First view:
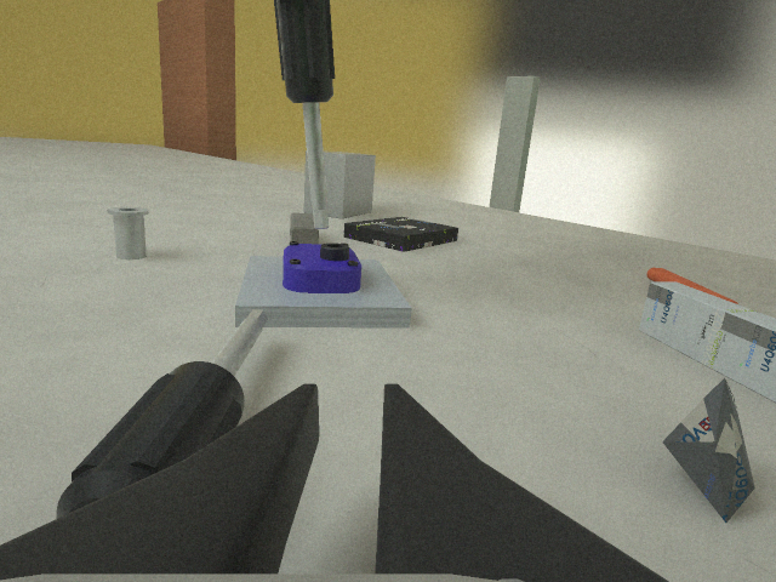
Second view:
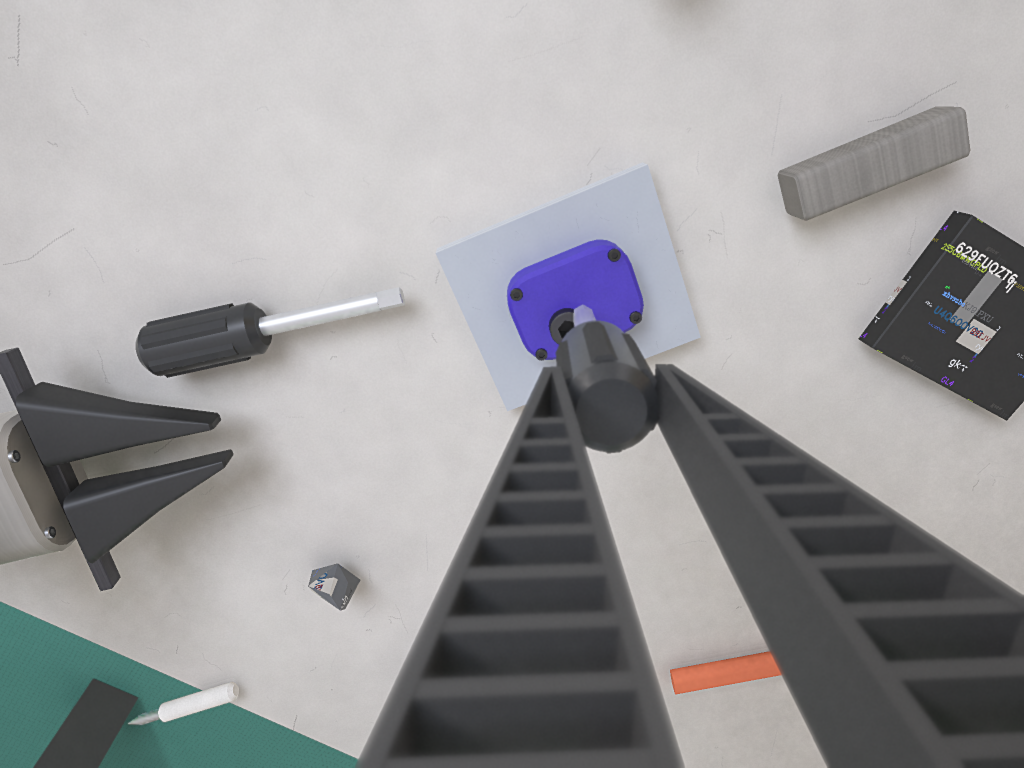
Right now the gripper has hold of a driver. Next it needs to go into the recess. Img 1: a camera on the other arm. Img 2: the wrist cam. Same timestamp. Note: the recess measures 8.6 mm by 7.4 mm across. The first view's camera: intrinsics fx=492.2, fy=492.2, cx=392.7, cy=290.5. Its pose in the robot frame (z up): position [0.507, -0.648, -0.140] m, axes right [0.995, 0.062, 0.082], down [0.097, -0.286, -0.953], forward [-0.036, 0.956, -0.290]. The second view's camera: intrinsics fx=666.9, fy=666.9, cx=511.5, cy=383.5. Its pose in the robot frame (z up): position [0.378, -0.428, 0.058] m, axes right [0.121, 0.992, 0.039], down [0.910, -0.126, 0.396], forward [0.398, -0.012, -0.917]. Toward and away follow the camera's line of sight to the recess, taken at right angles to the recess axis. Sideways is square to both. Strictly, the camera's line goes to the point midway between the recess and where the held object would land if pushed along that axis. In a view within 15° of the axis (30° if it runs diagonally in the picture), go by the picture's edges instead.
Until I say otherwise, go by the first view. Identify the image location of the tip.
(321, 227)

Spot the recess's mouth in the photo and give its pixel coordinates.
(335, 245)

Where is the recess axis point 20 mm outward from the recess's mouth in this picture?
(337, 206)

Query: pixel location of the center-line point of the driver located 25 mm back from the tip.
(317, 178)

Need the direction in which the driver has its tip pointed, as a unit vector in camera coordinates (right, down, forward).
[0.03, 0.94, 0.35]

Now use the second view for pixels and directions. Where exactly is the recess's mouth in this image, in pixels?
(568, 330)

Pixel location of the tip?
(582, 314)

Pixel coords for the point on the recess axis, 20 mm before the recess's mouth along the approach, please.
(574, 347)

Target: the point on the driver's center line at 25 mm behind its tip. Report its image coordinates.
(586, 328)

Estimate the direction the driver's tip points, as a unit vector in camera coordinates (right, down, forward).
[0.04, -0.30, 0.95]

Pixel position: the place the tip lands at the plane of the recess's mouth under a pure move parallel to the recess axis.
(580, 308)

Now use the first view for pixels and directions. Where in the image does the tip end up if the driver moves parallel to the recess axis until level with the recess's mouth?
(321, 242)

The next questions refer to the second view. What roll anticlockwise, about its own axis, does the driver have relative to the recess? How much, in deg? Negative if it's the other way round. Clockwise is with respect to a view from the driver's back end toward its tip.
-22

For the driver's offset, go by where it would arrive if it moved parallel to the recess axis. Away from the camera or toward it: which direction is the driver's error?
Toward the camera.

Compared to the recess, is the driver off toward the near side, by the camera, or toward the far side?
Toward the near side, 6.4 mm.

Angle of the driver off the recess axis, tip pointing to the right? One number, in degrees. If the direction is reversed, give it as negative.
2

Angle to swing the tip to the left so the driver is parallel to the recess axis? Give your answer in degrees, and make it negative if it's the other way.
2

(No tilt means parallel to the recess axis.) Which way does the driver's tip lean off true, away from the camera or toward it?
Away

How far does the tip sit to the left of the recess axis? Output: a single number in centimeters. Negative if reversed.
-0.74

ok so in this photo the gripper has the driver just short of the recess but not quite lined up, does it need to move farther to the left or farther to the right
farther to the left
